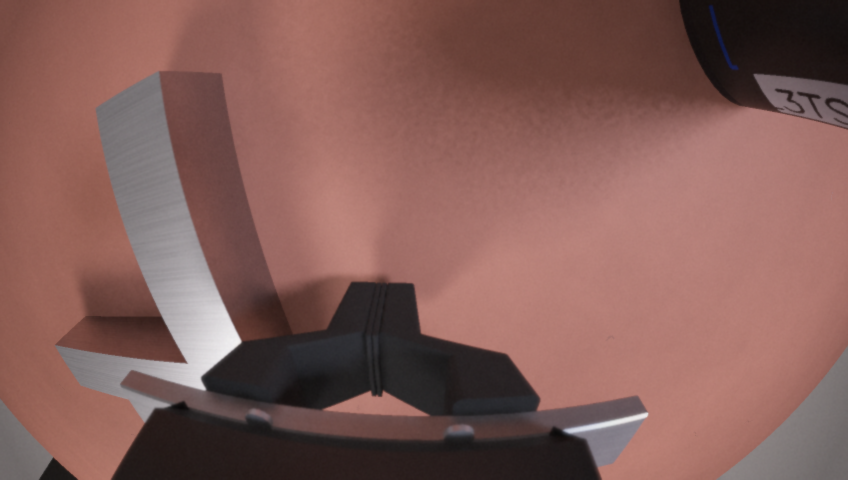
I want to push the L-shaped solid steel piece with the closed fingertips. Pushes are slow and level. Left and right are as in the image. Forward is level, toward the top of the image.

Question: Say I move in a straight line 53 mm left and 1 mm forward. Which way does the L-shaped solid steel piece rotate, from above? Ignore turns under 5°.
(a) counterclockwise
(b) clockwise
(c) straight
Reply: c
